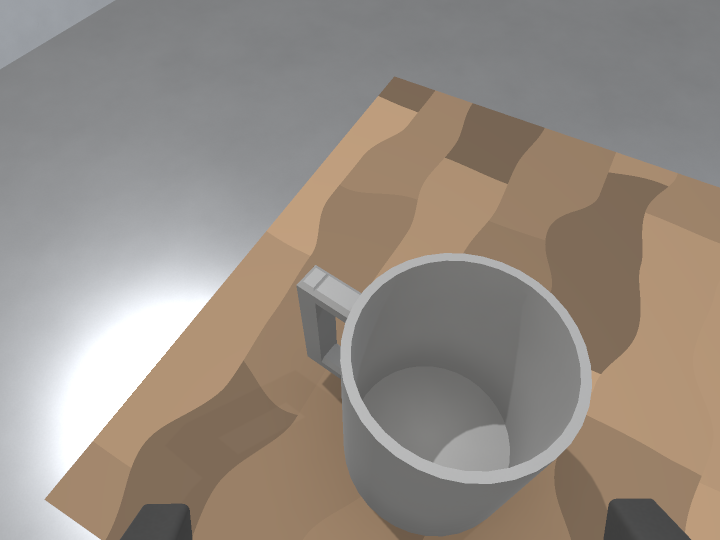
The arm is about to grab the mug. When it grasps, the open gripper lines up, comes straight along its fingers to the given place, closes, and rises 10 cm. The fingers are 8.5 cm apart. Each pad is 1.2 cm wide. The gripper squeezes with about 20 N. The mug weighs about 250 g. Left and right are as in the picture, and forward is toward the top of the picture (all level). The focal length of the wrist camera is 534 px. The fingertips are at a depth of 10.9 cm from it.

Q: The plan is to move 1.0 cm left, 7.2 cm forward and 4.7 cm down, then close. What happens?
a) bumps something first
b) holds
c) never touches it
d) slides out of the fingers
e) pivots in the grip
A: b

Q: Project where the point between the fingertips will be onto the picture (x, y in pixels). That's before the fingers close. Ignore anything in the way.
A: [354, 325]

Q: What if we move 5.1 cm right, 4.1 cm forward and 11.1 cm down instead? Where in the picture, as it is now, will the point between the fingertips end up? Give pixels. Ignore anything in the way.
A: [497, 464]

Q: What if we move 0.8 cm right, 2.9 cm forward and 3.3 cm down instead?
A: [416, 433]

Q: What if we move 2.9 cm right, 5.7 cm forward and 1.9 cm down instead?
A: [485, 325]

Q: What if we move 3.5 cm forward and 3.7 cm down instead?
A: [385, 417]

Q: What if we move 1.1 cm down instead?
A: [396, 533]

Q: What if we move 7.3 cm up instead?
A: [458, 390]
